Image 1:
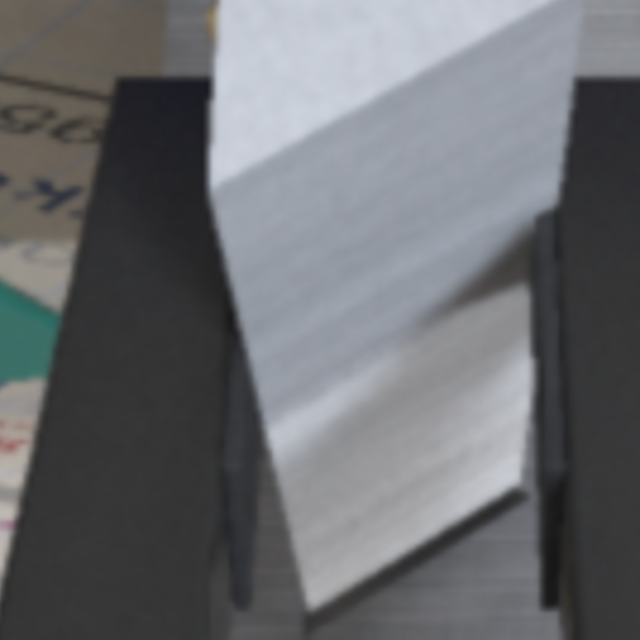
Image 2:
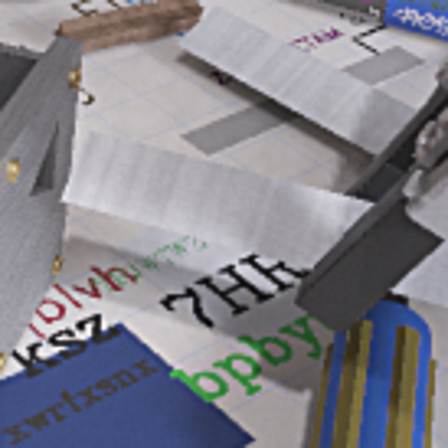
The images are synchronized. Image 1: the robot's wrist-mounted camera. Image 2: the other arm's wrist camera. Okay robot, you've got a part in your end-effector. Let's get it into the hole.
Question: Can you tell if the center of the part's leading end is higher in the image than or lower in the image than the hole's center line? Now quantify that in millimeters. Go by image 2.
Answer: 0.2 mm higher
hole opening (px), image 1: [382, 496]
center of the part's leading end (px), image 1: [381, 482]
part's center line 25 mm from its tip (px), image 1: [374, 391]
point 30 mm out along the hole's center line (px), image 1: [373, 390]
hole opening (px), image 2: [47, 168]
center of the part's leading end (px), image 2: [76, 174]
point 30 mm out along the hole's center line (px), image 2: [190, 206]
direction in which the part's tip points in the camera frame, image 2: [-0.91, -0.27, 0.30]
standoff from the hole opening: 6.3 mm
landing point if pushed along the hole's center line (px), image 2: [47, 167]
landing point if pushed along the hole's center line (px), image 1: [383, 501]
